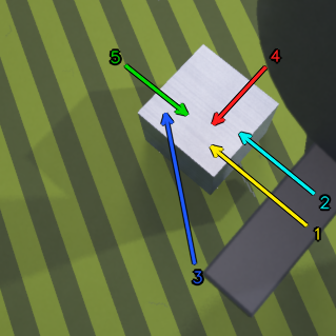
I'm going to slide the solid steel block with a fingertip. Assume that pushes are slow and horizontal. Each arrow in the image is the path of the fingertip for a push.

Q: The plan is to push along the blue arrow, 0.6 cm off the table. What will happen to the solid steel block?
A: It slides, and turns clockwise by about 25° (seen from above).
